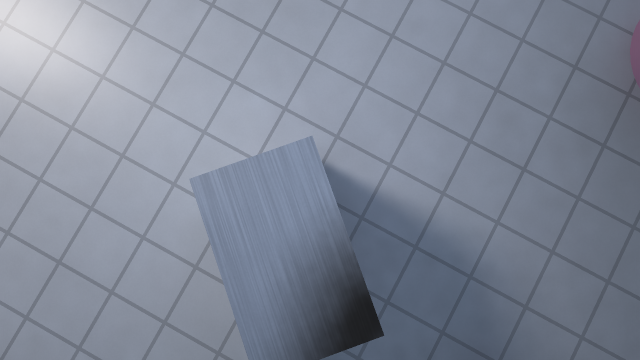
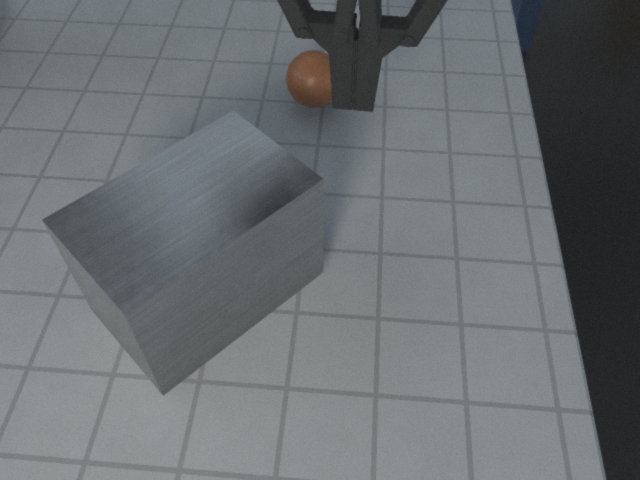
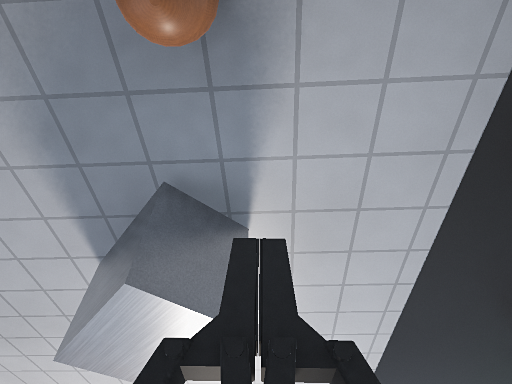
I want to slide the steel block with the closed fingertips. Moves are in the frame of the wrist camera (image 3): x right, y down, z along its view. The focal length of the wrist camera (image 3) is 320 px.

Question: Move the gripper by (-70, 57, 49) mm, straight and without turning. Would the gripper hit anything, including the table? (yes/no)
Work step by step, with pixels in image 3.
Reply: Path of the gripper's tip: (259, 247) to (120, 342)
Height above the table: 59 mm to 59 mm
After 36 mm, a finger hits the steel block at (174, 303).
Answer: yes

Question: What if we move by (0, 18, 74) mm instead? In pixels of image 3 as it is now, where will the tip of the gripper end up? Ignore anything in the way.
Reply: (257, 255)

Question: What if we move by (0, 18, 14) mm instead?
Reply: (258, 287)

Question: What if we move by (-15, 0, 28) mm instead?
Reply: (224, 235)

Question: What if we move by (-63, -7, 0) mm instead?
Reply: (83, 227)

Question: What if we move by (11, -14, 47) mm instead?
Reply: (280, 202)

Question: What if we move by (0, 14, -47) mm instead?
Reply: (261, 354)

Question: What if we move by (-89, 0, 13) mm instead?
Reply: (33, 241)

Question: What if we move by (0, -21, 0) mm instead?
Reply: (259, 188)
